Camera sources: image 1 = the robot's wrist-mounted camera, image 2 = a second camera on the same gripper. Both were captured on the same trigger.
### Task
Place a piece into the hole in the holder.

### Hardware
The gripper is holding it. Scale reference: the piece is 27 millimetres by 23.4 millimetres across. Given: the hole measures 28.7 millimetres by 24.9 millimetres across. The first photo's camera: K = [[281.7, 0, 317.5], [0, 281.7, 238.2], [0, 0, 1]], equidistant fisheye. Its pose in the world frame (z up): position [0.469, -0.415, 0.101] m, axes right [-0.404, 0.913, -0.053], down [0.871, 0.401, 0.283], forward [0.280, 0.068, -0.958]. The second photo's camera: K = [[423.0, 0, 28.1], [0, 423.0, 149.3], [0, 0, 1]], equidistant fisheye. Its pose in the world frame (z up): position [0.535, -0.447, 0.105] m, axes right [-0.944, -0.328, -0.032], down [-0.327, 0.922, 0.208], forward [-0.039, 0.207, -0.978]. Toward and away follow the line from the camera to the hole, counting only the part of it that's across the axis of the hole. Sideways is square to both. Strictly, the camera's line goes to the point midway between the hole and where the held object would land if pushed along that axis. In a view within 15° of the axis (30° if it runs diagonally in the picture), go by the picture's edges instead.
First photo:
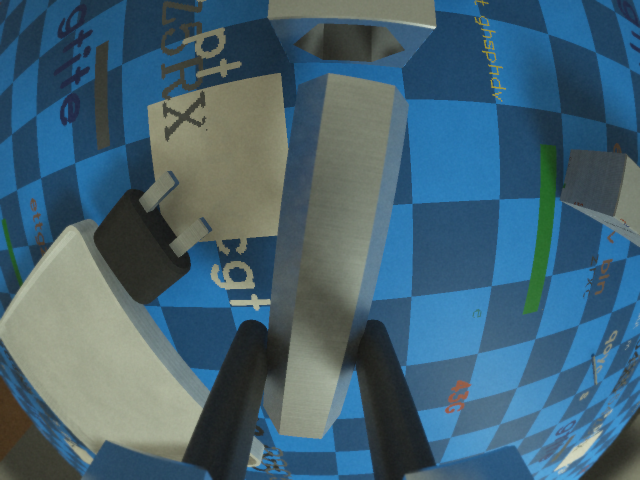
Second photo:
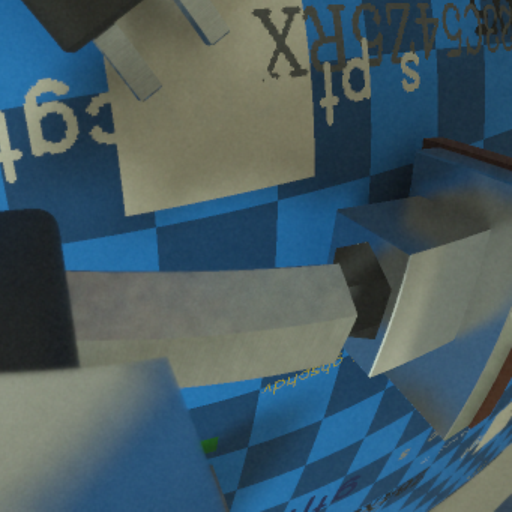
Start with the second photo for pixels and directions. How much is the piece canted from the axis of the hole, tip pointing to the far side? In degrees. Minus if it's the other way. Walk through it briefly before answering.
If it were straight, the piece would be seen about 55° from end-on
It's seen about 49° from end-on
Its tail end leans 55 - 49 = 6° to the near side, so its tip points to the far side
Answer: 6
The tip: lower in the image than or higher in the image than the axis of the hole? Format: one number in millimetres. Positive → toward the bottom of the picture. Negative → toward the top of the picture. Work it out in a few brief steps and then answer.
Tip at (320, 312), hole at (355, 291)
Gap along the axis ≈ 13.9 mm
Pushed straight in, it lands at (360, 301)
Its miss has a component of 10.7 px toward the bottom of the picture
Scale that way ≈ 3.76 px/mm
Offset = 10.7 / 3.76 = 2.8 mm
Answer: 2.8
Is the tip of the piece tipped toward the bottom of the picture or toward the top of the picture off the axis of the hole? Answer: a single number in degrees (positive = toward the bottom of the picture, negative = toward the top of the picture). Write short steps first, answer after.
Tip at (320, 312)
50 mm back along its center line: (129, 328)
If it were straight, that would be at (124, 344)
The difference has a component of 16.2 px toward the top of the picture
At about 4.65 px/mm, that's 16.2 / 4.65 = 3.5 mm
Its tail end leans asin(3.5 / 50) = 4° that way, so its tip points toward the bottom of the picture
Answer: 4
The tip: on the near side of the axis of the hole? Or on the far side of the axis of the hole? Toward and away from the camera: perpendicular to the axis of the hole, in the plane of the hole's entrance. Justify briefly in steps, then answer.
The second photo: tip at (320, 312), hole at (355, 291)
The first photo: tip at (354, 93), hole at (349, 45)
Let g be the gap along the axis, d the offset away from the second photo's camera, and s the offset downward in the second photo
s ≈ 2.8 mm
In the second photo it looks 9.7 mm out along the axis: 0.77 g + 0.64 d - 0.01 s = 9.7
In the first photo it looks 1.4 mm across the axis (right is positive): 0.58 d + 0.81 s = 1.4
Solving: g = 13.9 mm, d = -1.5 mm
Answer: Near side
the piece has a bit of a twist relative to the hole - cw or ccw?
cw
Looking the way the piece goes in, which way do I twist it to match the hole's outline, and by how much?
Counterclockwise, 3°
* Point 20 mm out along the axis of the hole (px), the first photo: (348, 118)
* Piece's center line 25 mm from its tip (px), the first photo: (339, 194)
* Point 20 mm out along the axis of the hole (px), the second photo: (296, 306)
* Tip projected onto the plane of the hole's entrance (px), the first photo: (355, 41)
